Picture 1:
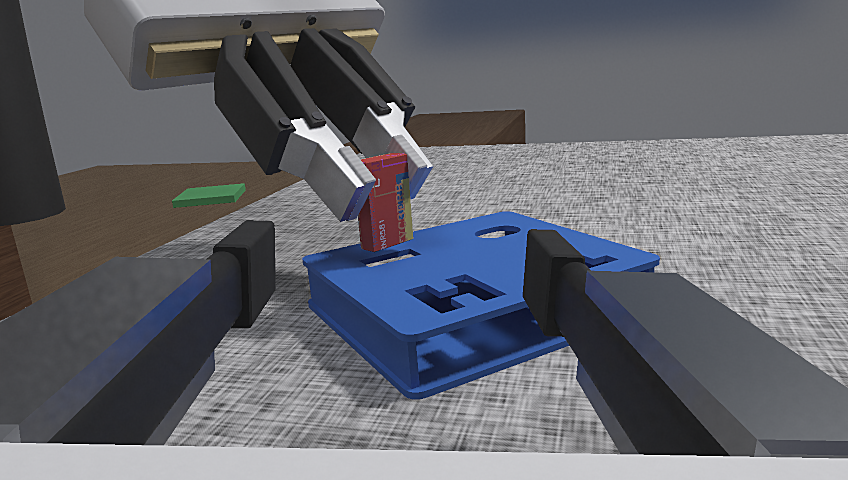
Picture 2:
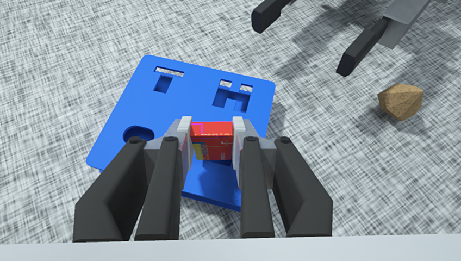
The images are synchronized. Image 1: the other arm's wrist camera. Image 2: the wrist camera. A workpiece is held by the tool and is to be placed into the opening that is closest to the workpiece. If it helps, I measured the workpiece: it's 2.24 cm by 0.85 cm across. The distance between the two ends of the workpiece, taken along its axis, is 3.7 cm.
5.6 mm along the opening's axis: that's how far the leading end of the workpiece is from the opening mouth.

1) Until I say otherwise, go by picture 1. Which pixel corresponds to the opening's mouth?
(390, 257)

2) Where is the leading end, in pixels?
(387, 244)

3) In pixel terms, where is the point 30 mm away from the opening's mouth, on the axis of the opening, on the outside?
(384, 188)

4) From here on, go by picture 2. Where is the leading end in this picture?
(214, 154)

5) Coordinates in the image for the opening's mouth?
(215, 155)

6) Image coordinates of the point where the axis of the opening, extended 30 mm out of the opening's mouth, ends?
(213, 136)

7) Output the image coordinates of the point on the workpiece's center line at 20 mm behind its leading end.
(213, 141)

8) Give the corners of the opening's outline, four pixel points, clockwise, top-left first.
(200, 143), (234, 152), (230, 166), (195, 158)

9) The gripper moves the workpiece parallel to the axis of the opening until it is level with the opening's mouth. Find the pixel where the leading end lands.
(214, 157)

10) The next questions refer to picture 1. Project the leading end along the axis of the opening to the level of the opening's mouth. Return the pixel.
(388, 256)

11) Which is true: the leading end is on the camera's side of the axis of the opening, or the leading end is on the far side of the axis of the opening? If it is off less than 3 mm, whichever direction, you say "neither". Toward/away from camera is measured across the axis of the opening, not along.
neither

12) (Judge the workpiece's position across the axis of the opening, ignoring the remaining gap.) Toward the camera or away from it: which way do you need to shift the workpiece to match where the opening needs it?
Toward

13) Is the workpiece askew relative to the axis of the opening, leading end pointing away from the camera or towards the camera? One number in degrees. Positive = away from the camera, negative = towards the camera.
-0.4

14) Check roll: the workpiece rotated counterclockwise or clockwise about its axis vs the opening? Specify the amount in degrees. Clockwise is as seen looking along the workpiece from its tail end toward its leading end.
15.6 degrees counterclockwise
